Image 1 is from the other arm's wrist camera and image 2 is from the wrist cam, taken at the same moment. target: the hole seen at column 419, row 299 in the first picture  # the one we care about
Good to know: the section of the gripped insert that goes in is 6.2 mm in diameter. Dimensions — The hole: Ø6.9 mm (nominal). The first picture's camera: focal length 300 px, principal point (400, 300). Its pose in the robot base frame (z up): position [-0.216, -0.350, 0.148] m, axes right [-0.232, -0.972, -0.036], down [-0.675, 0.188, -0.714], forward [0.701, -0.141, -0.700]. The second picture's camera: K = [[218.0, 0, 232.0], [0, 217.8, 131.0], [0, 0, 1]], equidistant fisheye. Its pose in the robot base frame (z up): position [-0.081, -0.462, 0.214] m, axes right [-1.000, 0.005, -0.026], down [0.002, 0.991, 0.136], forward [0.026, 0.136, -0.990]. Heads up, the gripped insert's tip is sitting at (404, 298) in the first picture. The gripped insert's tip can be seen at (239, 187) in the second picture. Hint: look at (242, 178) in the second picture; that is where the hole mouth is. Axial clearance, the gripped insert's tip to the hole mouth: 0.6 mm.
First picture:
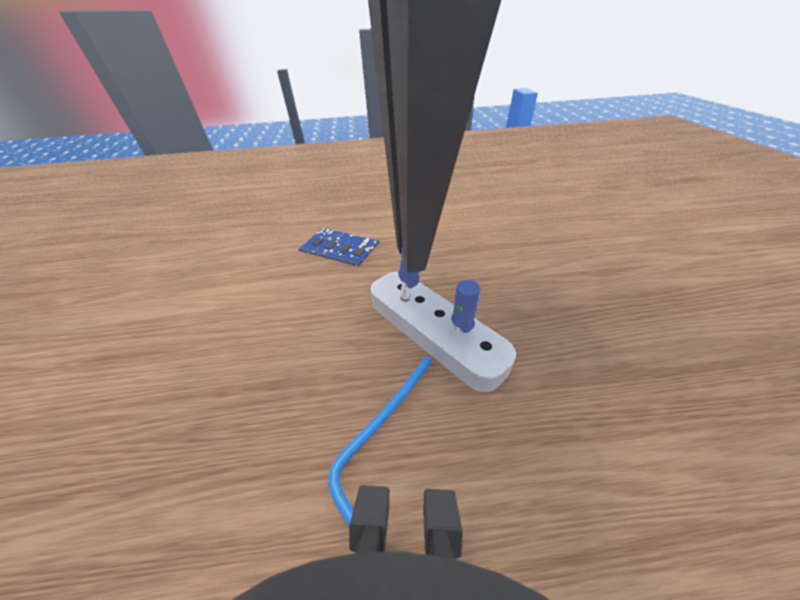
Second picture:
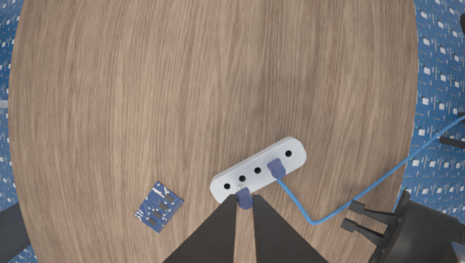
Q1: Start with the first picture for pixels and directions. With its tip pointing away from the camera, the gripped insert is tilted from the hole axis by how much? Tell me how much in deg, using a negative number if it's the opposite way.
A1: 4
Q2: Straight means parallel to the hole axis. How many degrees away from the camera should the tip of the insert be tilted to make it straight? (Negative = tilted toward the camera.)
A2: -4°
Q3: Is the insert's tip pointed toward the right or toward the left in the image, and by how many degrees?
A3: Toward the left, 8°
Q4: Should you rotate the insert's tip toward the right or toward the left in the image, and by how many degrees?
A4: Toward the right, 8°
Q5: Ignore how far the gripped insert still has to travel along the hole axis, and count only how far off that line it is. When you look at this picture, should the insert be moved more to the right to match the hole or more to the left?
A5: right
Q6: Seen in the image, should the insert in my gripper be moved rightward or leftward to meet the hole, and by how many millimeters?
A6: Rightward, 10 mm
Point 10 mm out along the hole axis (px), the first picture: (420, 287)
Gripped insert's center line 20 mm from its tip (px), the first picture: (408, 276)
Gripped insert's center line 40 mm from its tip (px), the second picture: (245, 200)
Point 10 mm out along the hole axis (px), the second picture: (242, 182)
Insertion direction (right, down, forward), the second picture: [0.03, -0.14, 0.99]
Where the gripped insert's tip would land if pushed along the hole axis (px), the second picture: (239, 187)
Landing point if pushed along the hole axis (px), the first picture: (404, 299)
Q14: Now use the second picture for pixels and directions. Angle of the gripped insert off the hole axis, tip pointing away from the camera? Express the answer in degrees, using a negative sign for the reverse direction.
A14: 7
